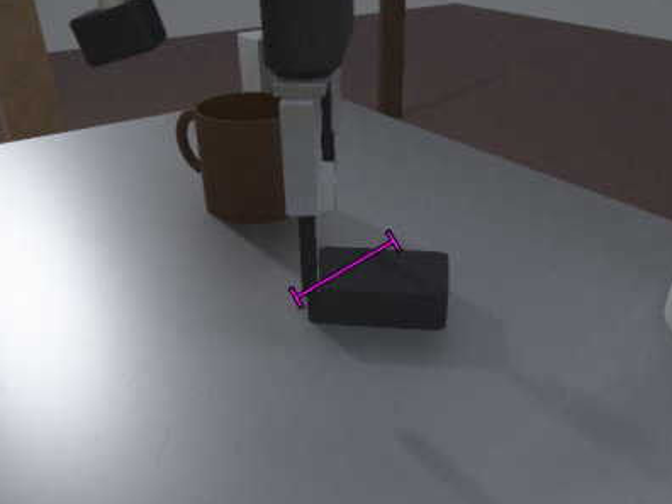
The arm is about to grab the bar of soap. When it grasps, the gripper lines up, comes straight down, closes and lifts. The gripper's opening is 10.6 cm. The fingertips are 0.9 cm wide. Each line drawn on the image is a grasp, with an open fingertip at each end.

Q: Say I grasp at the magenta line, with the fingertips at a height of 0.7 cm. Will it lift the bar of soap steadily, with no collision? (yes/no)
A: no
